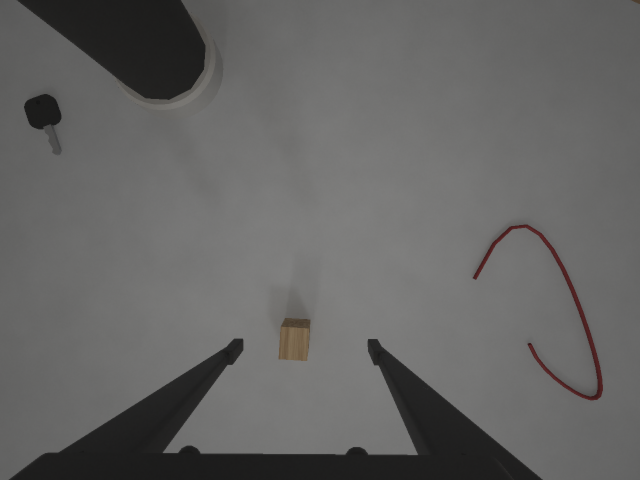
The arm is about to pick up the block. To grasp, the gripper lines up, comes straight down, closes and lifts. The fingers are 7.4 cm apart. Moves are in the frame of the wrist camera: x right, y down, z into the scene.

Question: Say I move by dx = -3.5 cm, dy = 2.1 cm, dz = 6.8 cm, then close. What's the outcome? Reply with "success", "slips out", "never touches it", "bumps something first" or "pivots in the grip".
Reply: success

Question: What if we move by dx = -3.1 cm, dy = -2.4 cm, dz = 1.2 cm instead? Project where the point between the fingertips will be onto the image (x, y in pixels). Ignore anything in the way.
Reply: (257, 300)

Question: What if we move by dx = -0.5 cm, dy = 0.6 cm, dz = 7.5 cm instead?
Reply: (305, 317)

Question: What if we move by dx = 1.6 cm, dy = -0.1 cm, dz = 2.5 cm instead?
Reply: (330, 328)

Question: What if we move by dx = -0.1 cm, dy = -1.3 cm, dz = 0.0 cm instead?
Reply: (304, 322)
